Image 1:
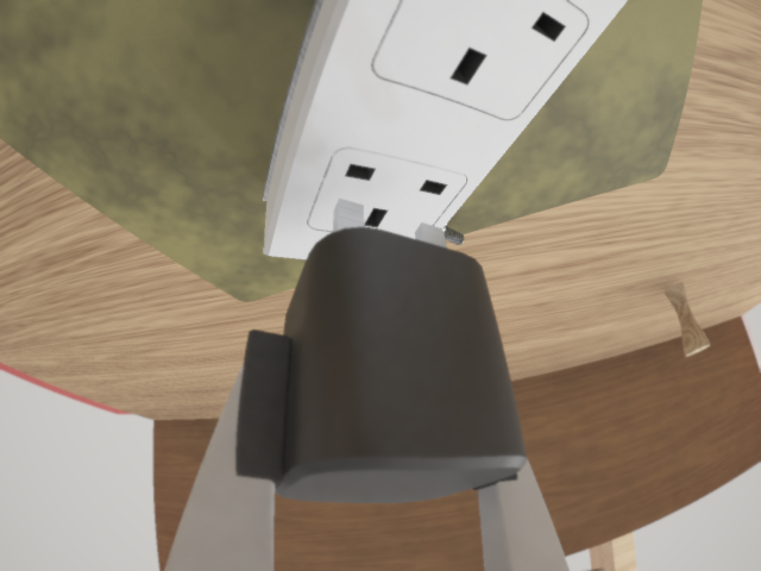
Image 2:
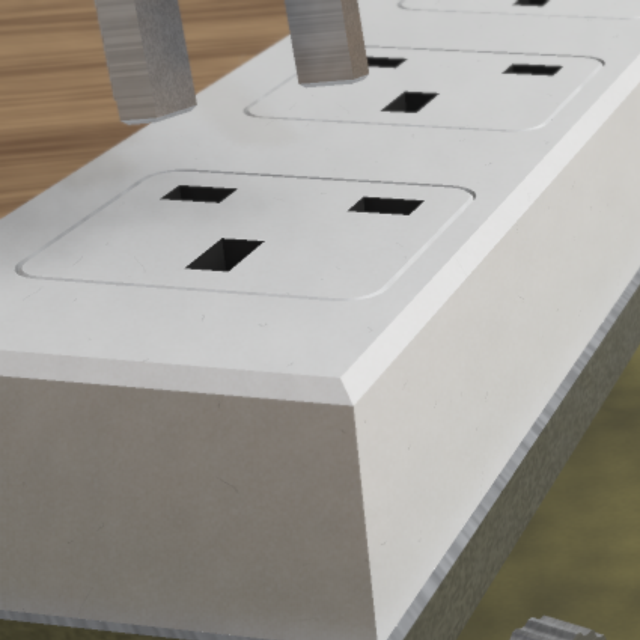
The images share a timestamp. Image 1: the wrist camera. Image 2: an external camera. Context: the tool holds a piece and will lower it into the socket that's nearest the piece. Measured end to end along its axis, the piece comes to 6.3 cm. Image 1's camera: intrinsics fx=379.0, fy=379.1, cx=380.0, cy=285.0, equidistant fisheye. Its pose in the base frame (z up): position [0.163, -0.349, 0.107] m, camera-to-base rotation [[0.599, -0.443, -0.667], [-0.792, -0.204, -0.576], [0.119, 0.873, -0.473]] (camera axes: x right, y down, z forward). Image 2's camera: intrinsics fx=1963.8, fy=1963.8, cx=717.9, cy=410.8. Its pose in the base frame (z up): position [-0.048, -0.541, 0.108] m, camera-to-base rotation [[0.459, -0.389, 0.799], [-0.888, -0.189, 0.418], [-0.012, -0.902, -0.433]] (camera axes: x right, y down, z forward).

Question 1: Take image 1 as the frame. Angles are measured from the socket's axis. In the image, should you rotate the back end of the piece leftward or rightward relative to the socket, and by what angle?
Rightward, 3°

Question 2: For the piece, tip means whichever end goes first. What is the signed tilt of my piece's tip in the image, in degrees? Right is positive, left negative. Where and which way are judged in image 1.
3°

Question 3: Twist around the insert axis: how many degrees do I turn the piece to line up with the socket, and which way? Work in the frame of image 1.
2°, counterclockwise

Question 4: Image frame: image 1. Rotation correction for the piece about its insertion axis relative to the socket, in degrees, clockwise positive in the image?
-2

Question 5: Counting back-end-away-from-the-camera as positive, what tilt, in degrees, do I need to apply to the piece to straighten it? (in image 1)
10 degrees

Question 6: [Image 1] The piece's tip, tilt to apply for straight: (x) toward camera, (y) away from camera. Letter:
x
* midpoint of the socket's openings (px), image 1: (385, 202)
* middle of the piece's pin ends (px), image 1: (375, 242)
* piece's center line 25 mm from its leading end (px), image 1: (379, 321)
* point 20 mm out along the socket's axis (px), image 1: (394, 260)
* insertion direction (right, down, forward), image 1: [-0.12, -0.87, 0.47]
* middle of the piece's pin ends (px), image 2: (197, 105)
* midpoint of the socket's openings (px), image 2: (255, 229)
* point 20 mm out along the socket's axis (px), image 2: (233, 43)
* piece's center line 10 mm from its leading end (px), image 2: (179, 7)
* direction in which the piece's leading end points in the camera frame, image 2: [0.11, 0.95, 0.28]
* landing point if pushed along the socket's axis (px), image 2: (214, 233)
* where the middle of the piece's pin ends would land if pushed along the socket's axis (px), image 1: (370, 204)
